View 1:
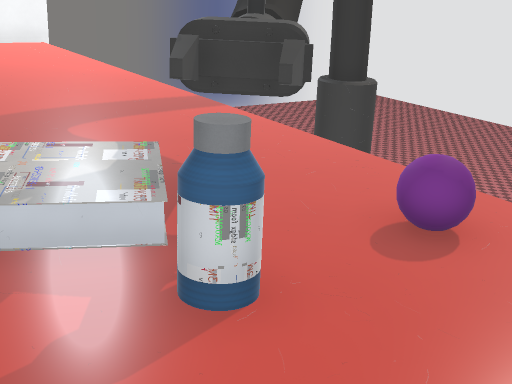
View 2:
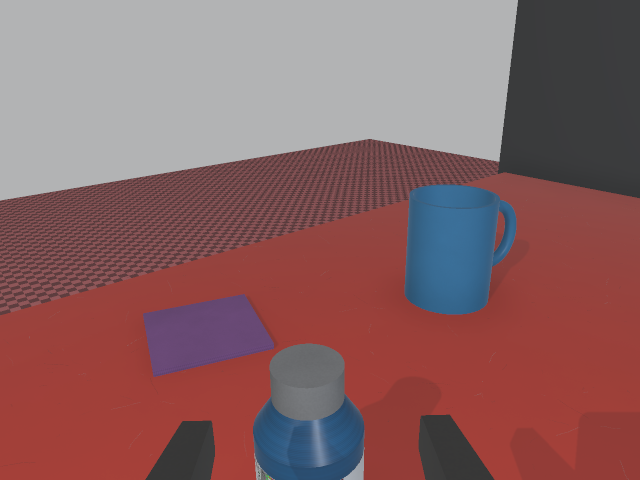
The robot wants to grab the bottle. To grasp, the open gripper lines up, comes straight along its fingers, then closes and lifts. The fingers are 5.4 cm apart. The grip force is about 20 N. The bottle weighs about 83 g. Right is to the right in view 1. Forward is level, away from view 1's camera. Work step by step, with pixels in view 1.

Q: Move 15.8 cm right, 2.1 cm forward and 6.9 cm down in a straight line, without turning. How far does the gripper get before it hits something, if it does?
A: Path of the gripper's tip: (230, 71) to (482, 187)
Height above the table: 10.8 cm to 4.0 cm
After 11.2 cm, a finger hits the ball at (439, 154).
Answer: About 11.2 cm
